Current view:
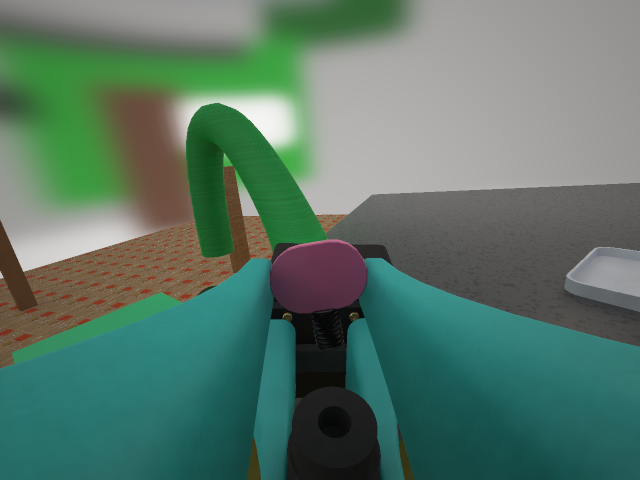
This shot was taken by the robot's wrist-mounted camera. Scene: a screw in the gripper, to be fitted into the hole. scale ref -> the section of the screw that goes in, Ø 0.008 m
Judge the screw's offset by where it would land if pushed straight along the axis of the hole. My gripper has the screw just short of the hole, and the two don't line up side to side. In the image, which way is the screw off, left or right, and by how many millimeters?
Left, 1.8 mm

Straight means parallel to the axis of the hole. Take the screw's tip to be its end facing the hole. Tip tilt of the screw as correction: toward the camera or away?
As correction, the tip should be tilted 10° away from the camera.

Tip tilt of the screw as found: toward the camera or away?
As found, the tip is tilted 10° toward the camera.

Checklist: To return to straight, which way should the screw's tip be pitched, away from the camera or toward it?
The tip should be pitched 10° away from the camera.

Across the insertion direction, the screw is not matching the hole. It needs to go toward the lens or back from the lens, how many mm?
Toward the lens, 7.5 mm.

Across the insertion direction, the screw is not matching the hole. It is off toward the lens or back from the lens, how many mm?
Back from the lens, 7.5 mm.

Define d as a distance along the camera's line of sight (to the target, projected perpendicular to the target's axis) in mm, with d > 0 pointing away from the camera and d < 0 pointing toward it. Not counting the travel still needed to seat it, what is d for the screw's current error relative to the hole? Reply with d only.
7.5

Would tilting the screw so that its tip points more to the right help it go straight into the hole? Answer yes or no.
no
